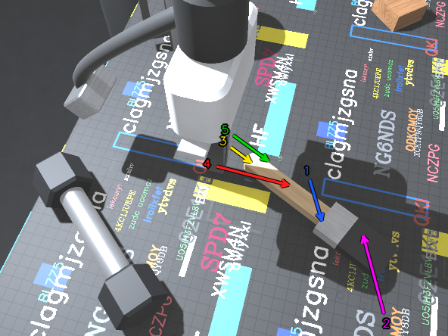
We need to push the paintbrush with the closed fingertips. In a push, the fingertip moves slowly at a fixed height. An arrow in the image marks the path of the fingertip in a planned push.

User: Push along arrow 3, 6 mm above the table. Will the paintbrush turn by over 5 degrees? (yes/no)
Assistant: no
